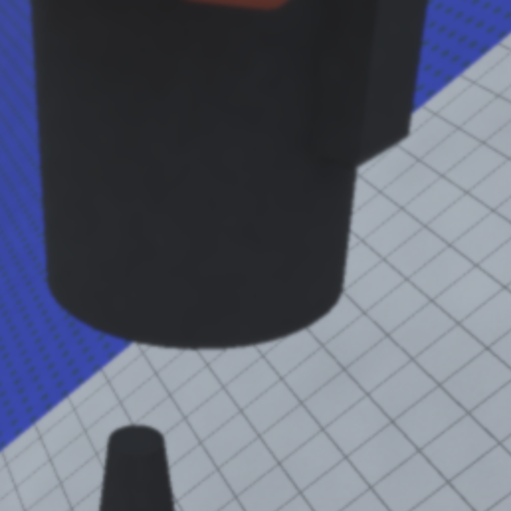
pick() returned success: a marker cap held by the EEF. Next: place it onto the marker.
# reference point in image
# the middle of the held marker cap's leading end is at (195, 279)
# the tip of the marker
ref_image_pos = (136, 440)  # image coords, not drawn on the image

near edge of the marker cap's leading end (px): (197, 352)
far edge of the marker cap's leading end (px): (192, 219)
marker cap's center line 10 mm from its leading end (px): (200, 95)
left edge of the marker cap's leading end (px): (47, 278)
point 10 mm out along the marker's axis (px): (134, 294)
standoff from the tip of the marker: 12 mm
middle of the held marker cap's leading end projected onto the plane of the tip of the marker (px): (190, 453)
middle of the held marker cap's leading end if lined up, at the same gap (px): (134, 267)
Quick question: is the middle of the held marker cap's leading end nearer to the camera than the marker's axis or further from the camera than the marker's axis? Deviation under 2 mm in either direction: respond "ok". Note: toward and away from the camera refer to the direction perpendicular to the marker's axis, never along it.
ok
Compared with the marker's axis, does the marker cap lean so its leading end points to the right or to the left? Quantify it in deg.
0°
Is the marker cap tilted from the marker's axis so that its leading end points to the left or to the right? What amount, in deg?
0°
